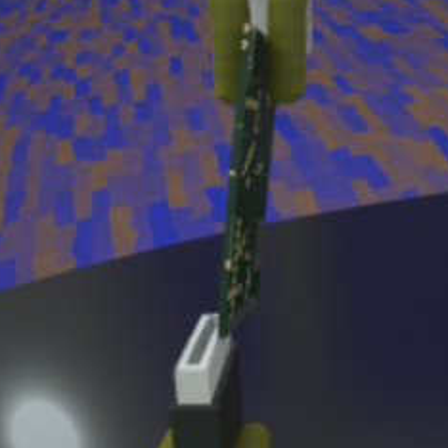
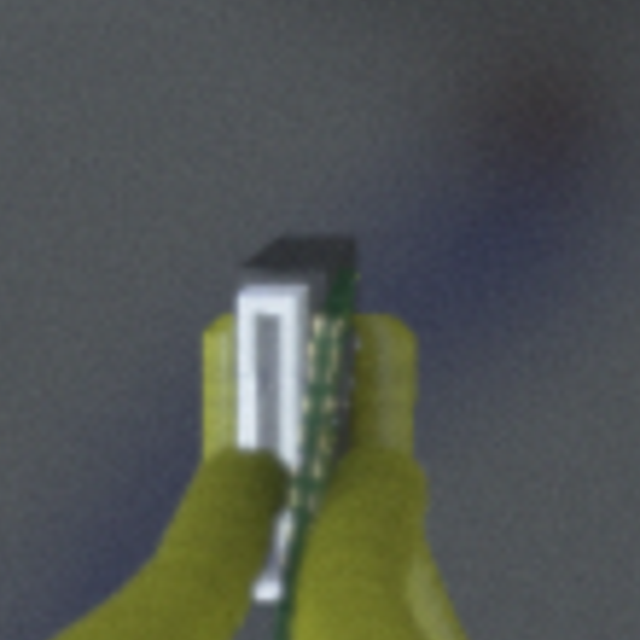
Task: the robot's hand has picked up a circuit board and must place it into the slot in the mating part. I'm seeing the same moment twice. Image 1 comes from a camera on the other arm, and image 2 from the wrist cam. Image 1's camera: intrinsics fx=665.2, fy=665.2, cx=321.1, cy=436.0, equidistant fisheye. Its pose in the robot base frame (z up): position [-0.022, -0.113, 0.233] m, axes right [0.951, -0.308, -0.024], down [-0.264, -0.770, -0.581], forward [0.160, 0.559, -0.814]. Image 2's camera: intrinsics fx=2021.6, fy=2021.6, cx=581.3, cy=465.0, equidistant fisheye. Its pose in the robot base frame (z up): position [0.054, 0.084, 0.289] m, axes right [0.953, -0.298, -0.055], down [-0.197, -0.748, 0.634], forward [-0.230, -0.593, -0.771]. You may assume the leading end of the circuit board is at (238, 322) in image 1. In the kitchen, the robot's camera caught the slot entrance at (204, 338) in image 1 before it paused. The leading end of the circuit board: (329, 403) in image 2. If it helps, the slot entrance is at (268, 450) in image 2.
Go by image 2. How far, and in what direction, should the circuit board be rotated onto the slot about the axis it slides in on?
8 degrees counterclockwise
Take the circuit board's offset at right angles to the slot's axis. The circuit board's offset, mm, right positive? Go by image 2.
6.3 mm
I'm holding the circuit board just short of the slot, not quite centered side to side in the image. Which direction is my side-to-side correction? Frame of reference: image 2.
Leftward.
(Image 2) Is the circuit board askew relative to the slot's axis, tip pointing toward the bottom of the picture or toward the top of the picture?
down
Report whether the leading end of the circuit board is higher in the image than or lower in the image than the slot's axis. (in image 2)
higher
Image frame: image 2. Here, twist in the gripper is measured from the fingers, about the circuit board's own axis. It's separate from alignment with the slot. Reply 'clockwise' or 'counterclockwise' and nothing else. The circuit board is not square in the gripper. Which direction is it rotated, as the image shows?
clockwise
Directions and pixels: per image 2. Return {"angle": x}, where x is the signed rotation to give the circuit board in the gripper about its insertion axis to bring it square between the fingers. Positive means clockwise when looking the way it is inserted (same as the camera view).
{"angle": -9}
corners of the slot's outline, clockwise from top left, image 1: (208, 316), (220, 316), (199, 364), (185, 364)
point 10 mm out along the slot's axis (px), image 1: (201, 288)
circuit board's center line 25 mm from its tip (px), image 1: (249, 197)
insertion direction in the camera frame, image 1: [0.00, 0.88, 0.48]
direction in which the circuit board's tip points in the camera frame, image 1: [-0.11, 0.91, 0.41]
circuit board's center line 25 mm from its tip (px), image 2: (319, 442)
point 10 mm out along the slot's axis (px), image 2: (250, 475)
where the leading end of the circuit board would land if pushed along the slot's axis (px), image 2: (332, 400)
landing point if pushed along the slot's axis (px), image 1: (239, 328)
